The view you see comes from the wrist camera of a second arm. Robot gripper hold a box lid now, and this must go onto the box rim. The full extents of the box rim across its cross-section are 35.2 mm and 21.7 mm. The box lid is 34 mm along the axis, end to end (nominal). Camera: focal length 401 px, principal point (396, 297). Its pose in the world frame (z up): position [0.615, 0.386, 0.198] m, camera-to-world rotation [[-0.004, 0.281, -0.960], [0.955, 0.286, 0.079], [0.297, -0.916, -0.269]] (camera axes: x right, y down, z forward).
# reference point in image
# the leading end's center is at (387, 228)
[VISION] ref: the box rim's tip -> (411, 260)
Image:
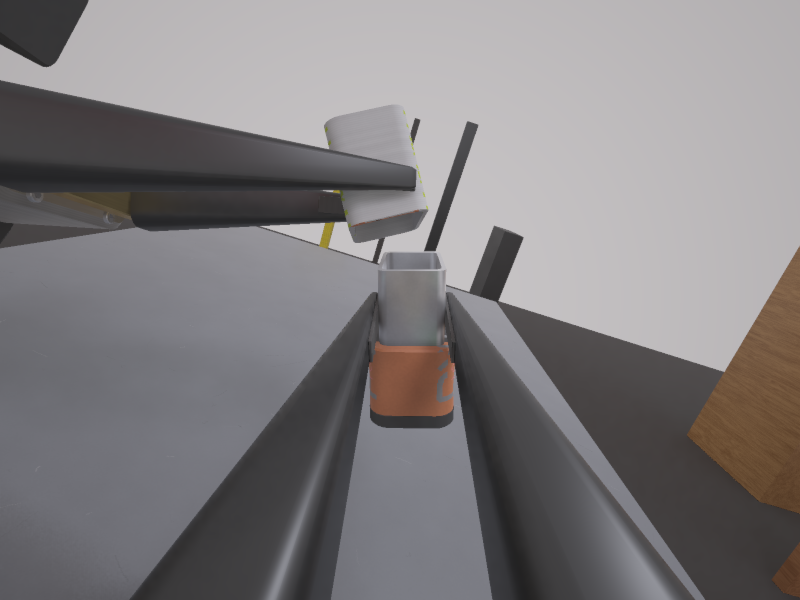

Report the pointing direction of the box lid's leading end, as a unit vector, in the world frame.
[0.27, 0.50, -0.82]
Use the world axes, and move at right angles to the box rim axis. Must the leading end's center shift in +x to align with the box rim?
Yes
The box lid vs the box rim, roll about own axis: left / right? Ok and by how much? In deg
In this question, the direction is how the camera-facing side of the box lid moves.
Right, 7 degrees
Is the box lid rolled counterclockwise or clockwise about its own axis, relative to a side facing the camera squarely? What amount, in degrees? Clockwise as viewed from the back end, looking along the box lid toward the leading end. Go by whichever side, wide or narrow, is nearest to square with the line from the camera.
Counterclockwise, 4 degrees
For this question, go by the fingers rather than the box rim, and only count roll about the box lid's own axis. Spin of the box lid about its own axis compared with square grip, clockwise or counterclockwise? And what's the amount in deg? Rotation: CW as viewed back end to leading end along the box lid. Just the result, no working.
0 degrees
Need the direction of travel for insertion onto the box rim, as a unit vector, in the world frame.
[0.00, 0.31, -0.95]
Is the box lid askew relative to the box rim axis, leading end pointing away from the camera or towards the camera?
Towards
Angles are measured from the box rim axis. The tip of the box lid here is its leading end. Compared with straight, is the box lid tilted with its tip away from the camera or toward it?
It's tilted with its tip toward the camera.
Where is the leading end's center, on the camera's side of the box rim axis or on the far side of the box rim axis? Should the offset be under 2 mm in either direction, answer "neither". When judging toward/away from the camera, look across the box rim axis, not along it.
Far side
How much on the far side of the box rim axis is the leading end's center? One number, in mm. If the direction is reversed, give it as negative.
7.6
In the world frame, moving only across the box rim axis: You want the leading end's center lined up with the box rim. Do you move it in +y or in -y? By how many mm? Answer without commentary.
+y, 8.1 mm
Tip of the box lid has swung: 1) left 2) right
2
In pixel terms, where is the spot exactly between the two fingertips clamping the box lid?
(409, 197)
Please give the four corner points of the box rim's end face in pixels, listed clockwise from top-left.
(384, 251), (439, 251), (447, 271), (376, 271)
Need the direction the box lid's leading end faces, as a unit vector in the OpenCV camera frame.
[0.23, 0.97, 0.00]
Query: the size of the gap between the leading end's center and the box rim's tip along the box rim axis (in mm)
10.2 mm
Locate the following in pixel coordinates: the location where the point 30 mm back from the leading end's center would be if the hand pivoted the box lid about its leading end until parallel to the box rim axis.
(386, 139)
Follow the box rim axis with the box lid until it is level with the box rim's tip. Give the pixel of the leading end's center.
(388, 256)
